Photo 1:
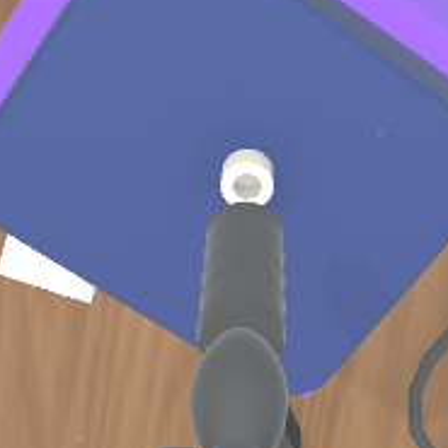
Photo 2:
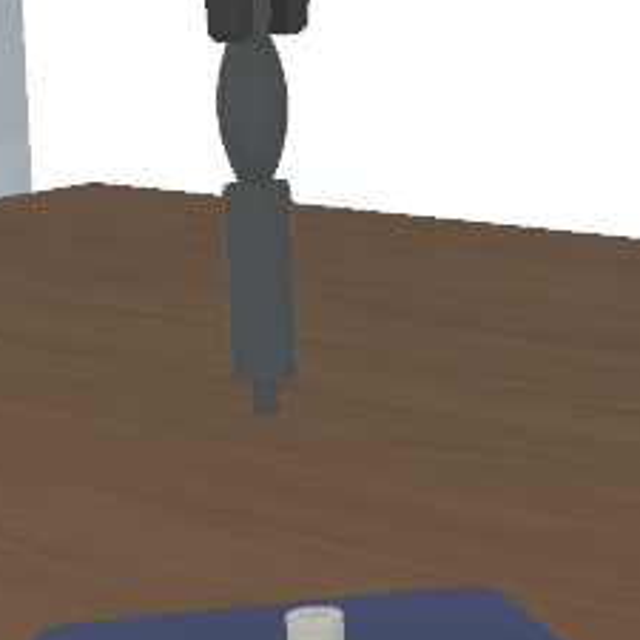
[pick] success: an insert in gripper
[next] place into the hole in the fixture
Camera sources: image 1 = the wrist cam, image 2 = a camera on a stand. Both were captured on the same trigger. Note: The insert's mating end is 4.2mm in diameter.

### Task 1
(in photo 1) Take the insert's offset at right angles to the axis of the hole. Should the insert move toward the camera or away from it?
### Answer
away

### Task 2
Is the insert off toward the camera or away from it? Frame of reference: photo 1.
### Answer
toward
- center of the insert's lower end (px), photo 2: [266, 412]
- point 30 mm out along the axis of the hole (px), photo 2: [308, 418]
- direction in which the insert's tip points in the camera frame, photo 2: [0.08, 0.96, 0.28]
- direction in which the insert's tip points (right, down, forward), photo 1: [0.00, -0.45, 0.90]
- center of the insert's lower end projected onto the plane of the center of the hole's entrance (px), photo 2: [272, 605]
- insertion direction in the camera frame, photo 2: [0.08, 0.95, 0.29]

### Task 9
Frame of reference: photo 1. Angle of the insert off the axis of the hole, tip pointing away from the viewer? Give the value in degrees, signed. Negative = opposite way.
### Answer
+1
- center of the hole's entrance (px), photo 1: [247, 186]
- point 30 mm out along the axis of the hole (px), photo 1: [244, 273]
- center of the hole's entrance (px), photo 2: [314, 614]
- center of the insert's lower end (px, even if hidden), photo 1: [245, 218]
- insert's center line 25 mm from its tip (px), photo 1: [242, 306]
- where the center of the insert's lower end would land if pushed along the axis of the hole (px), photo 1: [248, 137]
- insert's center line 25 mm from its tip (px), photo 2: [258, 245]
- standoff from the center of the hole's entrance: 29.9 mm

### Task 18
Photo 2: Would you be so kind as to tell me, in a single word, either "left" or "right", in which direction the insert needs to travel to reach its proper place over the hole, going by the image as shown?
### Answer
right
